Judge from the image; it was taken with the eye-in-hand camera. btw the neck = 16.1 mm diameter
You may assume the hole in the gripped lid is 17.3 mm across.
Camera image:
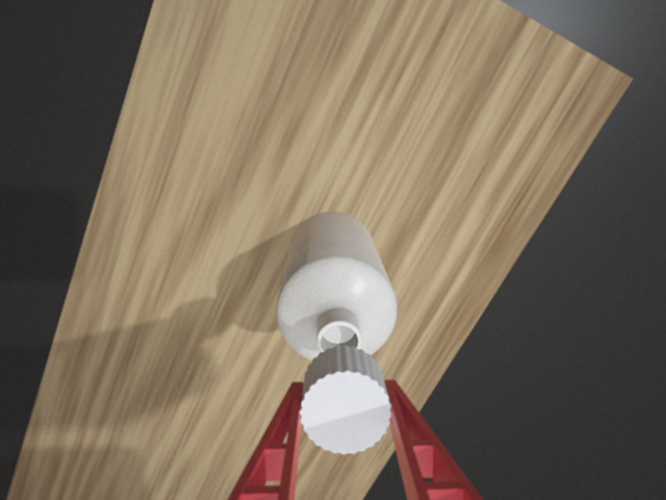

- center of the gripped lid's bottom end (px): (343, 382)
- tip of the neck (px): (339, 342)
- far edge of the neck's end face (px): (341, 361)
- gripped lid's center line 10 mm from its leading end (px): (345, 401)
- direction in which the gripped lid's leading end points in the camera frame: [-0.01, -0.18, 0.98]
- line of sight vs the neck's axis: 31.4°
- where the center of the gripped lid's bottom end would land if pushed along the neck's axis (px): (339, 333)
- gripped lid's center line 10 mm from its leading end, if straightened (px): (345, 406)
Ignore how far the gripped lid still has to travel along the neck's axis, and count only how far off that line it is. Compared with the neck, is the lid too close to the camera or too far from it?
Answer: Too close
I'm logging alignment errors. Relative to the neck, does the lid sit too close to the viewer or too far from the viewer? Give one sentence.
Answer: It sits too close to the viewer.
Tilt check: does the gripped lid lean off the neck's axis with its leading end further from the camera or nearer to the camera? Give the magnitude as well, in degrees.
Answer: 8.1° further
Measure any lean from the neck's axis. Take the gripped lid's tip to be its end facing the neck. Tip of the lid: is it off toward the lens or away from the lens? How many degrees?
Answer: Away from the lens, 8.1°
